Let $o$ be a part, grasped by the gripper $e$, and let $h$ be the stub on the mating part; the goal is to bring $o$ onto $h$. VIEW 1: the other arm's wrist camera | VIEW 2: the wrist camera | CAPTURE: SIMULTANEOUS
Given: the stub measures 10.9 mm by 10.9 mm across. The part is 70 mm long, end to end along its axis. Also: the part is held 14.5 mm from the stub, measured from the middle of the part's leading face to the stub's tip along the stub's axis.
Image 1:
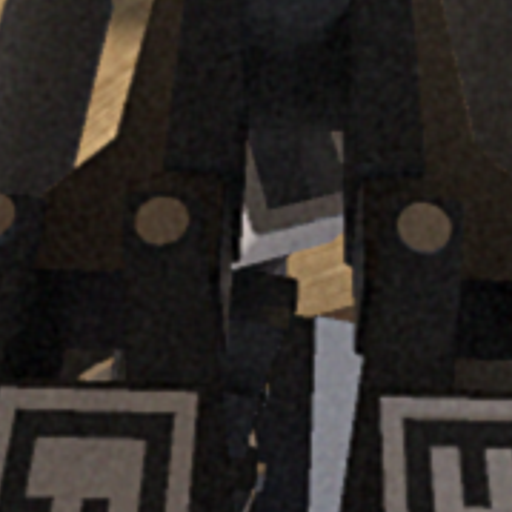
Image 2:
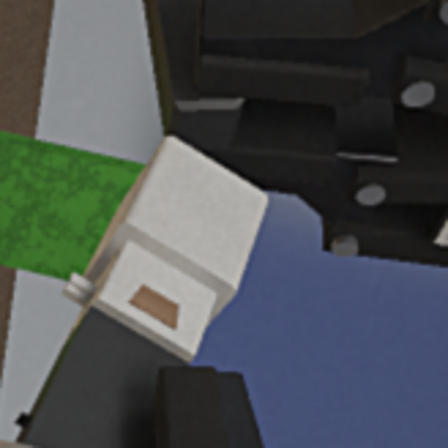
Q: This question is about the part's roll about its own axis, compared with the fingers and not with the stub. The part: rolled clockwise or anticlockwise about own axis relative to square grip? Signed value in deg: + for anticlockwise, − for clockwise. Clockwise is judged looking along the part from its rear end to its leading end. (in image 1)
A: -23

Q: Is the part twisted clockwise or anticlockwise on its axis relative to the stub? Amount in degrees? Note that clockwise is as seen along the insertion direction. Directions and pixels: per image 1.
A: clockwise, 21°

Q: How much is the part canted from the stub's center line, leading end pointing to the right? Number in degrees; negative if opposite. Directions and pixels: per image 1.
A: 12

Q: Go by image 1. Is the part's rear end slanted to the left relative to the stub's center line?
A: yes

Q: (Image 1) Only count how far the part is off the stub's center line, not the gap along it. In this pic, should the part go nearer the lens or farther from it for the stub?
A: Nearer

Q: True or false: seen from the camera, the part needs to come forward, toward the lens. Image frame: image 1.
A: True

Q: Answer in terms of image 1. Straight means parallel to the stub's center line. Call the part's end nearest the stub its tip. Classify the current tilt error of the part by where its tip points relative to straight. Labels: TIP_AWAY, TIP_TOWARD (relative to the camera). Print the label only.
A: TIP_TOWARD

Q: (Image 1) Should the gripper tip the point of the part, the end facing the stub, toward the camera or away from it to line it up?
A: Away from it
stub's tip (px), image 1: [295, 103]
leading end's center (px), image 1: [296, 158]
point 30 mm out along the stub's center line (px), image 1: [292, 253]
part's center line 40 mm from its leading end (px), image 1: [246, 227]
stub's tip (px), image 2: [204, 130]
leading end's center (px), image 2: [190, 205]
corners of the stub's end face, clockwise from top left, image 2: [180, 110], [237, 108], [227, 149], [173, 151]
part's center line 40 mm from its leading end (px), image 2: [108, 391]
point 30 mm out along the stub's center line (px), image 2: [233, 287]
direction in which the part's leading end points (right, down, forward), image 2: [0.34, -0.71, 0.61]
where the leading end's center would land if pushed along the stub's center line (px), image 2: [178, 132]
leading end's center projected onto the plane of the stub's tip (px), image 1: [298, 80]
